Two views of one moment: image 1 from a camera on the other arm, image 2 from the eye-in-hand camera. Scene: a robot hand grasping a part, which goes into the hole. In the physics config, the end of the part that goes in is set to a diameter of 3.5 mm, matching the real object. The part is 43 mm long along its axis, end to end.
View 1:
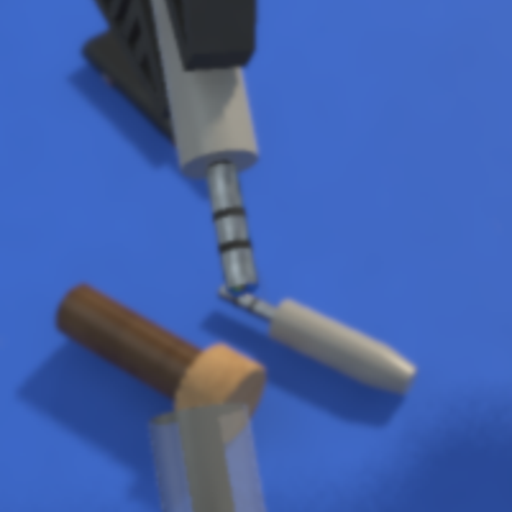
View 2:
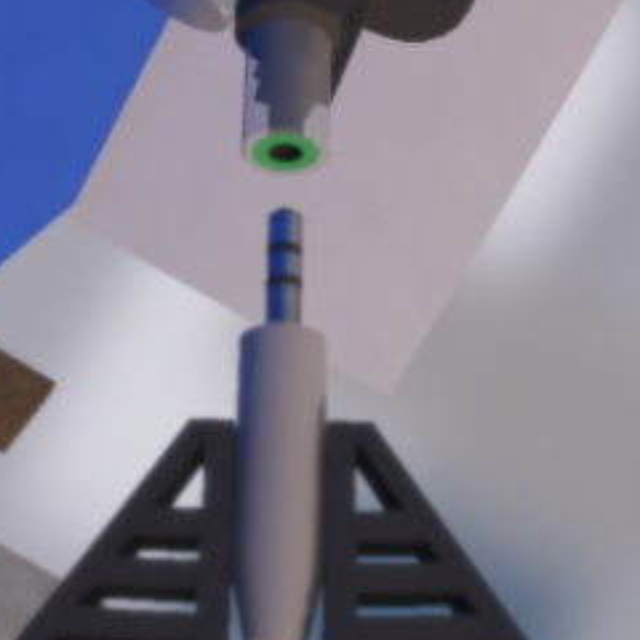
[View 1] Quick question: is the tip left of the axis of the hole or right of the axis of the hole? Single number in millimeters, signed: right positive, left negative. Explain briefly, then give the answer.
Tip at (243, 293), hole at (197, 414)
Gap along the axis ≈ 11.6 mm
Pushed straight in, it lands at (263, 405)
Its miss has a component of 66.8 px right
Scale that way ≈ 10.18 px/mm
Offset = 66.8 / 10.18 = 6.6 mm
So: 6.6
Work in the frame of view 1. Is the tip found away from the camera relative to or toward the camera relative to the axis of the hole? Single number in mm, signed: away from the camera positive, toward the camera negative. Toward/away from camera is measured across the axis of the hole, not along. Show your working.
View 1: tip at (243, 293), hole at (197, 414)
View 2: tip at (285, 213), hole at (285, 152)
Let g be the gap along the axis, d the offset away from view 1's camera, and s the offset to the right in view 1
s ≈ 6.6 mm
In view 1 it looks 11.3 mm out along the axis: 0.99 g - 0.14 d = 11.3
In view 2 it looks 0.1 mm across the axis (right is positive): -0.96 d + 0.28 s = 0.1
Solving: g = 11.7 mm, d = 1.8 mm
So: 1.8
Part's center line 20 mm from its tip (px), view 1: (210, 112)
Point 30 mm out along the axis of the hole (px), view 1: (150, 130)
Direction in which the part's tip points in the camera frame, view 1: [0.16, 0.94, -0.29]
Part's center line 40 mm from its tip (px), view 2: (276, 612)
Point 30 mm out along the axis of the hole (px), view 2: (280, 410)
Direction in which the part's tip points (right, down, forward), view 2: [0.03, -0.81, 0.59]
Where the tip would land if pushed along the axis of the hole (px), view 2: (287, 117)
